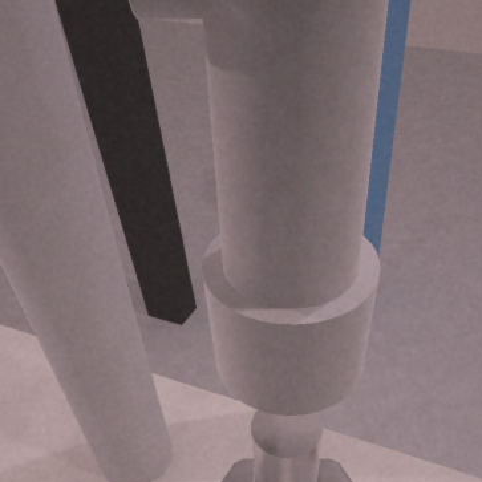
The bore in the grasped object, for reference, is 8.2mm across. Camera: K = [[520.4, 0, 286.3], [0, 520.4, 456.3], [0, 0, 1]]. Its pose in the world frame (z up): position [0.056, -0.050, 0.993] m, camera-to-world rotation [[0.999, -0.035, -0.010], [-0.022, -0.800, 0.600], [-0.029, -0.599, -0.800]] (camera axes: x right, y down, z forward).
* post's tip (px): (286, 426)
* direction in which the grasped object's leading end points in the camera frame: [0.00, 0.55, 0.84]
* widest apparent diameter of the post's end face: 72 px
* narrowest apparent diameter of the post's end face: 61 px
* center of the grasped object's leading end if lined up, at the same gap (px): (286, 359)
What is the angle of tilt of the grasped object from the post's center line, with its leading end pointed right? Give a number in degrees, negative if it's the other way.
0
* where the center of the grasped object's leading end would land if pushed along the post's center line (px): (289, 426)
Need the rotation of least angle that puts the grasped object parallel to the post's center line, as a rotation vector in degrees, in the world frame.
[4, 0, 0]
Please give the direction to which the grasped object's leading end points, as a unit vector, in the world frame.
[-0.03, 0.06, -1.00]
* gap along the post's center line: 10.8 mm
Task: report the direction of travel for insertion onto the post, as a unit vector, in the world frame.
[-0.03, 0.13, -0.99]
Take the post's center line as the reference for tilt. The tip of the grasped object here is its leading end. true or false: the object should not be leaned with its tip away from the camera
false
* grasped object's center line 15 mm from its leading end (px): (292, 192)
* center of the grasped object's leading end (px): (289, 360)
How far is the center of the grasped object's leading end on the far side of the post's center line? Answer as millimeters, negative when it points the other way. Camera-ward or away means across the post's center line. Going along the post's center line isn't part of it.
-0.1
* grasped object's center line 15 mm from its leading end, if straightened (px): (291, 202)
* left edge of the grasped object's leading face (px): (217, 359)
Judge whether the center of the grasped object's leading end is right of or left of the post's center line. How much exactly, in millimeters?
0.3 mm right
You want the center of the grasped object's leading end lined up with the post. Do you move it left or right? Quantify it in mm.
0.3 mm left
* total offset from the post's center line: 0.3 mm
